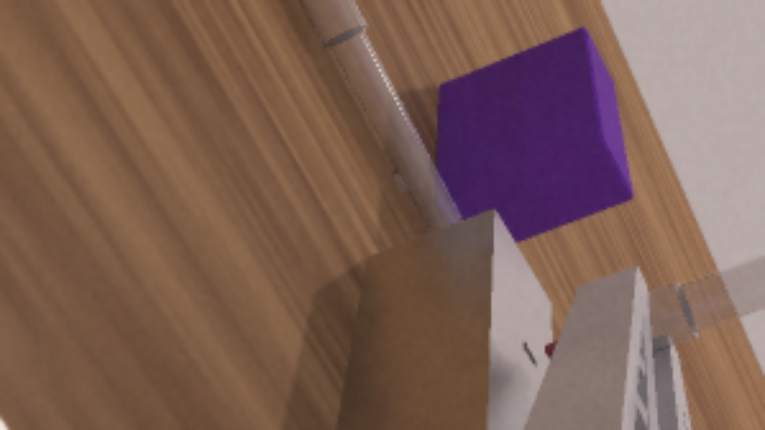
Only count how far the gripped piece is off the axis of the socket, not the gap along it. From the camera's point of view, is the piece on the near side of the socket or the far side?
The near side.

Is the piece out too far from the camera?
No

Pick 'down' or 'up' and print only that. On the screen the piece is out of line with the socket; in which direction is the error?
down

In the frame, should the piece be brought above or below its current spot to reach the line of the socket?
Above

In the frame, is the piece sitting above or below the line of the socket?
Below
